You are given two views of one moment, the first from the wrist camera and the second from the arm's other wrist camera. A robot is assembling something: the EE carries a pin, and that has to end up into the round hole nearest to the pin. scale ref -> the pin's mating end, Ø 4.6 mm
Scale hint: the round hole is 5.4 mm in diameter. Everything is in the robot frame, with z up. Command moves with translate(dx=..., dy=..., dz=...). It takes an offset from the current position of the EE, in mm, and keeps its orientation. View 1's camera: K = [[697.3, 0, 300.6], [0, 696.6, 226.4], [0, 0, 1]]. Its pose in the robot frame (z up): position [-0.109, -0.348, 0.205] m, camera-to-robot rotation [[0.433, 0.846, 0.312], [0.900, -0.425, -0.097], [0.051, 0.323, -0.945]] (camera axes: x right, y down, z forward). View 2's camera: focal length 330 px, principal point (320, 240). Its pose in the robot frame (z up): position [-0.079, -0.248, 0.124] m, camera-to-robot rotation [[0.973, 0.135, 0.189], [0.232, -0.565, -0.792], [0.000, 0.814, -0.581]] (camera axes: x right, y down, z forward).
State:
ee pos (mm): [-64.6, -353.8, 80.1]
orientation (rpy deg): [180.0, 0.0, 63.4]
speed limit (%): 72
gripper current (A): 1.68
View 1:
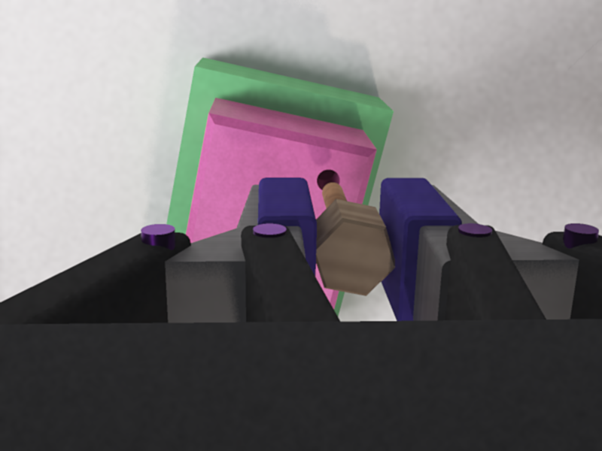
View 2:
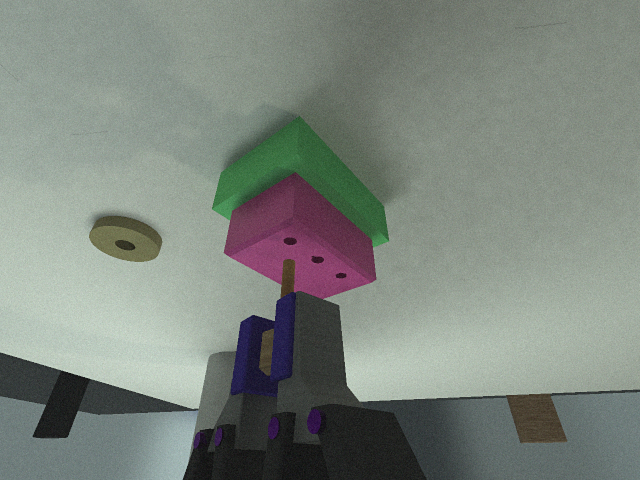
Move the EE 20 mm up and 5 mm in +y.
translate(dx=0.0, dy=5.0, dz=20.0)
